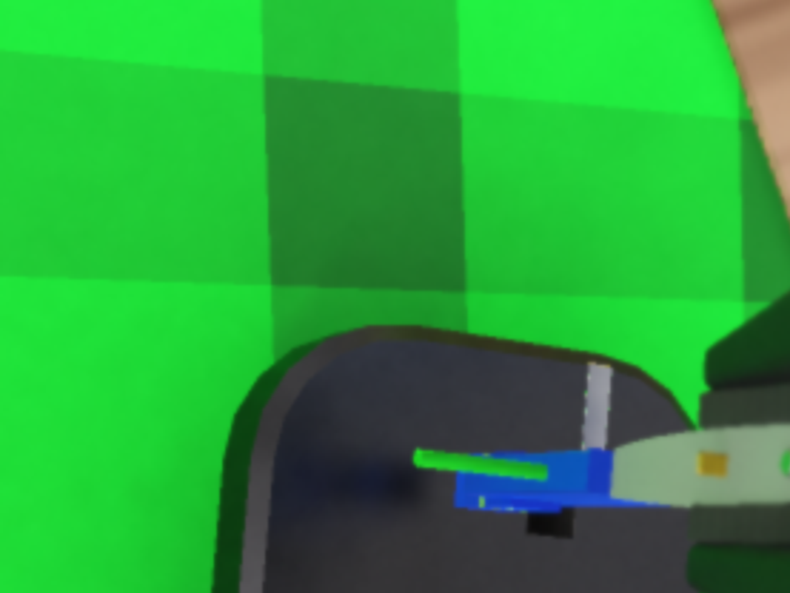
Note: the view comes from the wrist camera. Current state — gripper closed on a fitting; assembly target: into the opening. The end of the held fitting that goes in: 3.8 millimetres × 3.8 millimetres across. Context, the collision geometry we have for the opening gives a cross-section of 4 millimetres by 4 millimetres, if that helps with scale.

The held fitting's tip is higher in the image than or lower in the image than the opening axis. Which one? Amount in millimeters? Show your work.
Leading end at (479, 483), opening at (551, 511)
Gap along the axis ≈ 8.0 mm
Pushed straight in, it lands at (440, 484)
Its miss has a component of 27.1 px toward the top of the picture
Scale that way ≈ 12.77 px/mm
Offset = 27.1 / 12.77 = 2.1 mm
=> higher, 2.1 mm
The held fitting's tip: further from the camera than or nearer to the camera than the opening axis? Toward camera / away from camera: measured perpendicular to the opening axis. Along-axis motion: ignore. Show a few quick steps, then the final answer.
Leading end at (479, 483), opening at (551, 511)
Gap along the axis ≈ 8.0 mm
Pushed straight in, it lands at (440, 484)
Its miss has a component of 111.6 px nearer to the camera
Scale that way ≈ 11.89 px/mm
Offset = 111.6 / 11.89 = 9.4 mm
=> nearer
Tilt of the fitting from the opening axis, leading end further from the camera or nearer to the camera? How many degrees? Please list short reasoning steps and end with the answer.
Leading end at (479, 483)
30 mm back along its center line: (668, 476)
If it were straight, that would be at (672, 479)
The difference has a component of 4.2 px nearer to the camera
At about 14.87 px/mm, that's 4.2 / 14.87 = 0.3 mm
Its tail end leans asin(0.3 / 30) = 1° that way, so its leading end points further from the camera
=> further, 1°
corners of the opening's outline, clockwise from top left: (530, 483), (577, 488), (572, 538), (526, 534)
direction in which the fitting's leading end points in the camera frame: [-0.51, -0.03, 0.86]
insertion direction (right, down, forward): [-0.51, -0.03, 0.86]
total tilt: 1°
